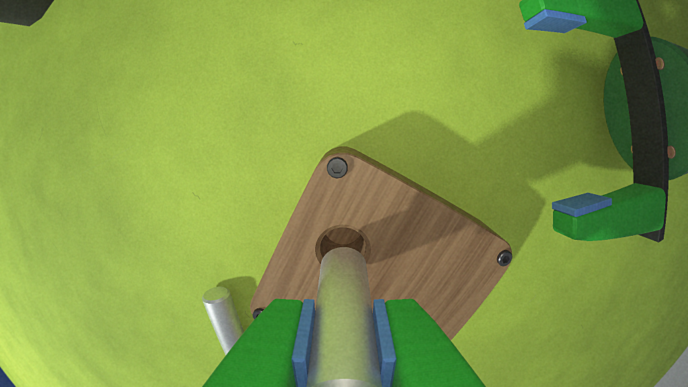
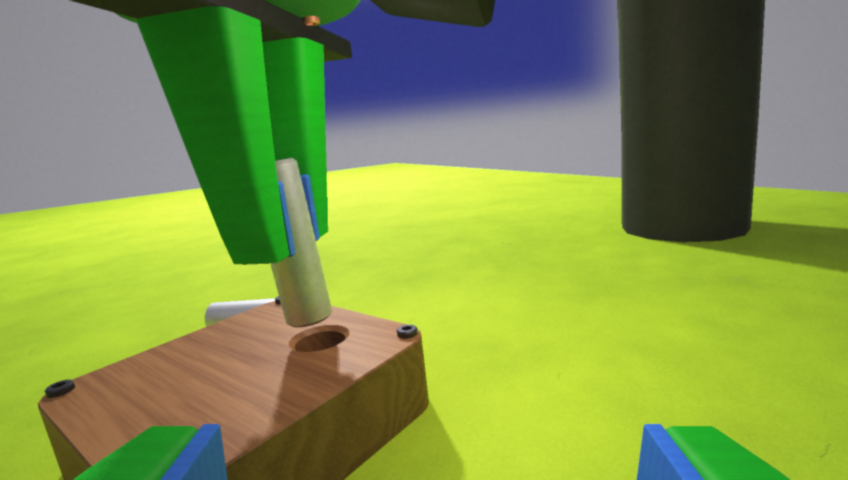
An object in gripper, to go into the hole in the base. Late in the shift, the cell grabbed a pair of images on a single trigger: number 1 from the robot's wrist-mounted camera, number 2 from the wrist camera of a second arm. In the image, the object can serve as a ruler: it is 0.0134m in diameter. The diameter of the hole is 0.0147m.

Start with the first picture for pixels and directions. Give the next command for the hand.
Tilt the object's back end 4° toward the camera, pivoting on its tip. Shift the object 2 mm toward the camera. Then push it straight in.
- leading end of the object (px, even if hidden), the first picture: (343, 264)
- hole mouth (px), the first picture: (343, 250)
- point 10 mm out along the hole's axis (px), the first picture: (342, 265)
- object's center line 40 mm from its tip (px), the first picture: (344, 378)
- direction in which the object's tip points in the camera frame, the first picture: [0.00, -0.32, 0.95]
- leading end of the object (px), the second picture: (310, 318)
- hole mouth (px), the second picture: (319, 337)
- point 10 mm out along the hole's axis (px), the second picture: (314, 305)
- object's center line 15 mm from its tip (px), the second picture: (297, 270)
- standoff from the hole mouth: 6 mm
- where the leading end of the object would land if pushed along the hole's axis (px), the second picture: (313, 337)
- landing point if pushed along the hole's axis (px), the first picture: (343, 255)
